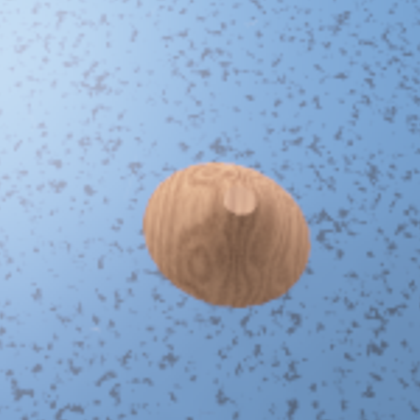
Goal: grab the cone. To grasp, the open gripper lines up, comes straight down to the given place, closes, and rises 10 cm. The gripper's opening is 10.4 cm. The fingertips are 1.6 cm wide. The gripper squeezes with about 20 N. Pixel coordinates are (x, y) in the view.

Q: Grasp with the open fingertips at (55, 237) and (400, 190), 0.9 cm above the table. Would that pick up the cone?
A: No.
